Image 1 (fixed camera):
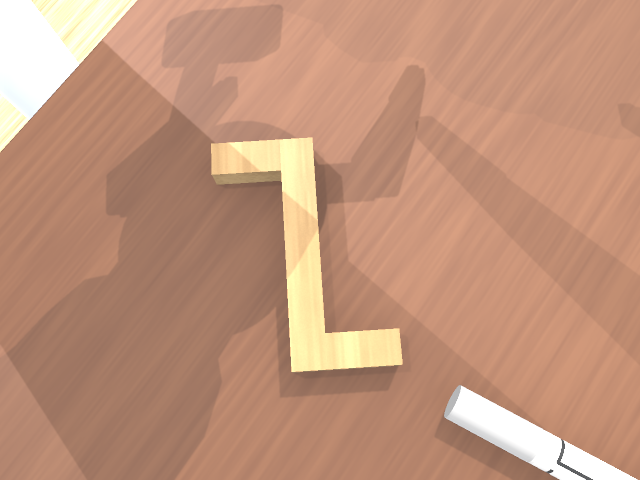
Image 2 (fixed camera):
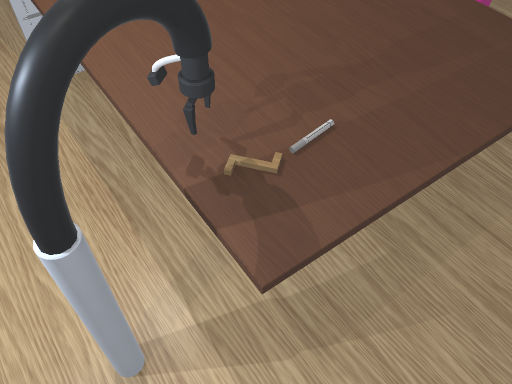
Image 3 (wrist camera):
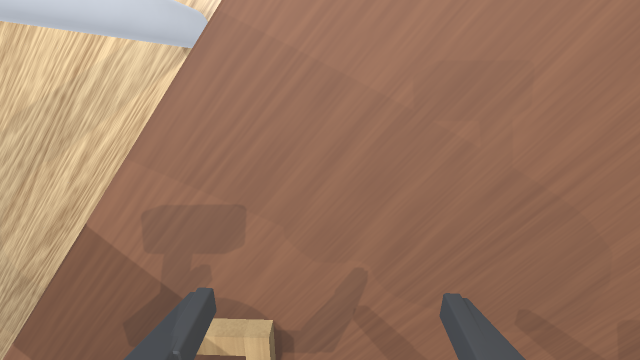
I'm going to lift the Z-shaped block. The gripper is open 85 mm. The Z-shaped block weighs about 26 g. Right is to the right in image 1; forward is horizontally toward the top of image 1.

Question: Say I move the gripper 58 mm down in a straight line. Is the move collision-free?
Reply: Yes
